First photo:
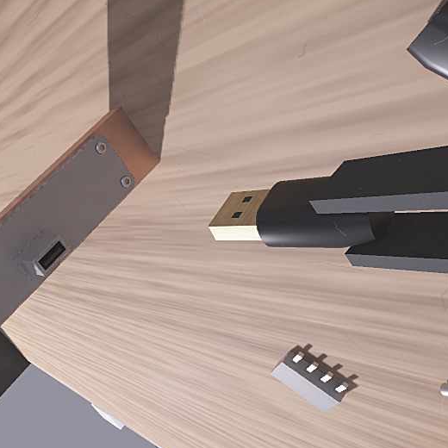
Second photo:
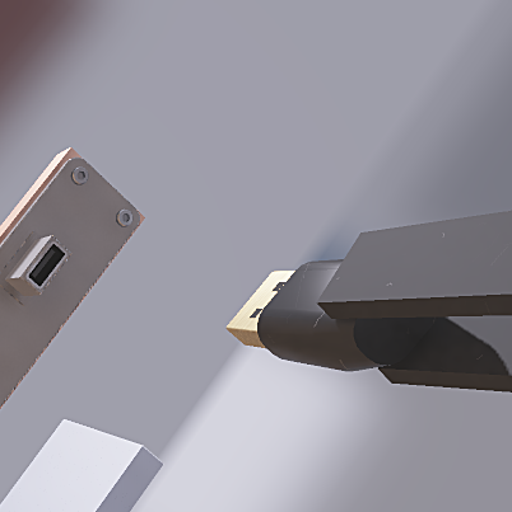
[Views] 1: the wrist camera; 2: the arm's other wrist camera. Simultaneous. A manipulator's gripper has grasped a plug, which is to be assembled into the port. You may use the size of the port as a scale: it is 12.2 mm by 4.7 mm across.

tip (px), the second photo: (258, 308)
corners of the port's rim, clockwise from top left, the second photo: (53, 243), (65, 254), (39, 287), (27, 276)
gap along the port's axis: 88.6 mm
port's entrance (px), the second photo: (46, 265)
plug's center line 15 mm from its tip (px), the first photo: (287, 213)
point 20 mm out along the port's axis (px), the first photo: (75, 257)
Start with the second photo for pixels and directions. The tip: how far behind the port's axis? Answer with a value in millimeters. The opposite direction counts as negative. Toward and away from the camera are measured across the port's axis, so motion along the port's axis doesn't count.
-1.9
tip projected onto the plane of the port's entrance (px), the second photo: (44, 311)
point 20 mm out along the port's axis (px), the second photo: (77, 259)
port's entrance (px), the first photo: (52, 255)
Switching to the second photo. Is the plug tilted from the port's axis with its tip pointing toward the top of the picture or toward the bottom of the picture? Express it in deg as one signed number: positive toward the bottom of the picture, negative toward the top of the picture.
-1.2
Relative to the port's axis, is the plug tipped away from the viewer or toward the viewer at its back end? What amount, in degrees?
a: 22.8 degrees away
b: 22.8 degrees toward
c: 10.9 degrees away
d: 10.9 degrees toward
d
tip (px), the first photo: (223, 216)
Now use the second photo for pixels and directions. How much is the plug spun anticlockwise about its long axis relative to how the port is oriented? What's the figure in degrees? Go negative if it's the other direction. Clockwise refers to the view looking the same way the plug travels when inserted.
-0.3
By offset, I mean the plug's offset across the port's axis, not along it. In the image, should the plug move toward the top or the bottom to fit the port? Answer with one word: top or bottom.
top
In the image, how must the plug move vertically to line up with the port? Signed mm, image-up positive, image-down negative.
+13.1 mm
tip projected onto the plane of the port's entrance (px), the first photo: (58, 222)
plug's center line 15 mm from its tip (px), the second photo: (313, 311)
